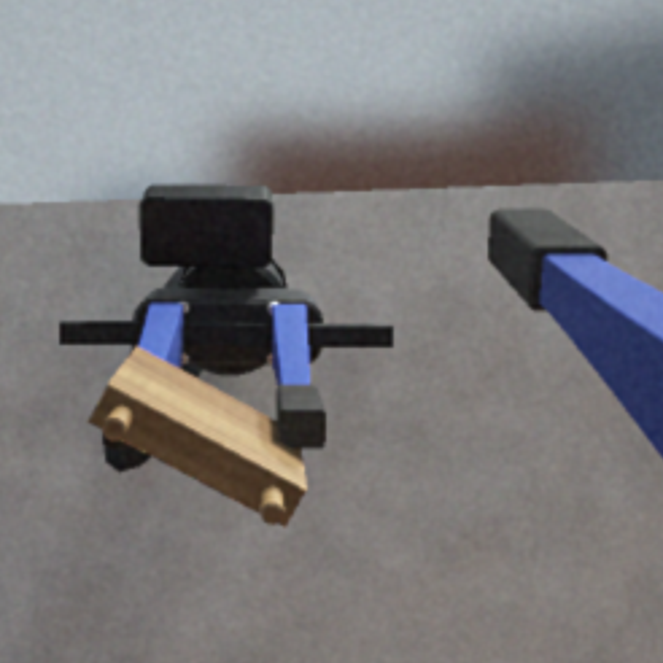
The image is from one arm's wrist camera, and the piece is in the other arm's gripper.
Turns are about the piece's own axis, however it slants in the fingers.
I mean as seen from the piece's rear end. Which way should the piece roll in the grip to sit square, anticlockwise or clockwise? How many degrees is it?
clockwise, 28.0°

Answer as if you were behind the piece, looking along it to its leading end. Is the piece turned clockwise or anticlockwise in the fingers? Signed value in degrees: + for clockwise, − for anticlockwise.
-28.0
